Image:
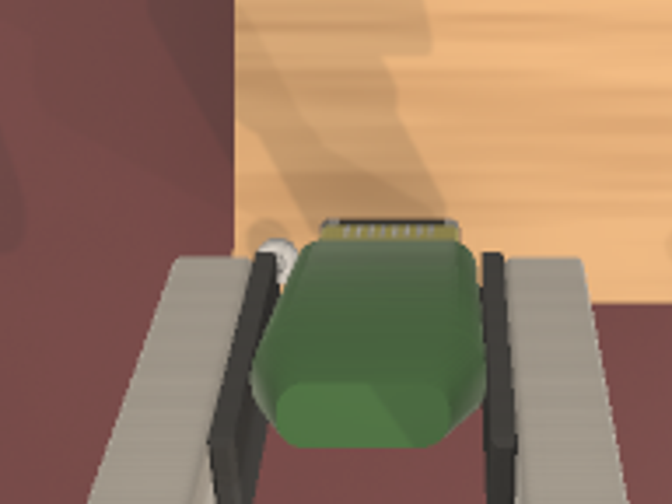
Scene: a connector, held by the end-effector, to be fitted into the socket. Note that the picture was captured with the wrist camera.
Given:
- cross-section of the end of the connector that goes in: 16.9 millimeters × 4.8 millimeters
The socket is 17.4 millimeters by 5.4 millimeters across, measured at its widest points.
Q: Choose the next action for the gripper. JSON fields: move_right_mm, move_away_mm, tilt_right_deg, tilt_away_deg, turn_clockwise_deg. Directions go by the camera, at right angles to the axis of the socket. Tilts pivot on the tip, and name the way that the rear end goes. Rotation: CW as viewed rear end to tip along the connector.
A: {"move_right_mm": -0.1, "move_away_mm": 0.0, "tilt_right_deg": 0, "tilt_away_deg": 0, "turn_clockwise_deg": 0}
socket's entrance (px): x=389, y=239
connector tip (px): x=390, y=244
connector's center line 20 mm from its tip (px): x=378, y=317
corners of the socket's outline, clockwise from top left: x=319, y=218, x=459, y=218, x=459, y=261, x=319, y=261
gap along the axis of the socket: 2 mm
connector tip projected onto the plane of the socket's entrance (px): x=390, y=239
